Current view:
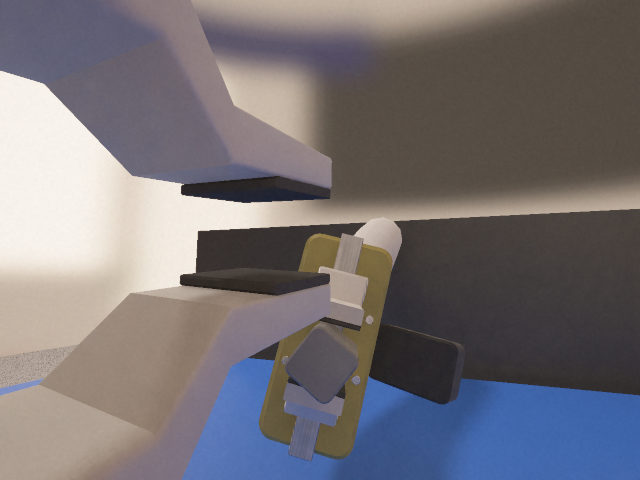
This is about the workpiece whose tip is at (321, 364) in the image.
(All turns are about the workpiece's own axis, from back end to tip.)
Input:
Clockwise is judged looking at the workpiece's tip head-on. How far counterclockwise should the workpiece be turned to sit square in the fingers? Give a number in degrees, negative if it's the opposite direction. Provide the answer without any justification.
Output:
25
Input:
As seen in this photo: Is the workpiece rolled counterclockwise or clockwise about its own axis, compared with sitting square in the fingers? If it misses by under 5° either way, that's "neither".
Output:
Clockwise
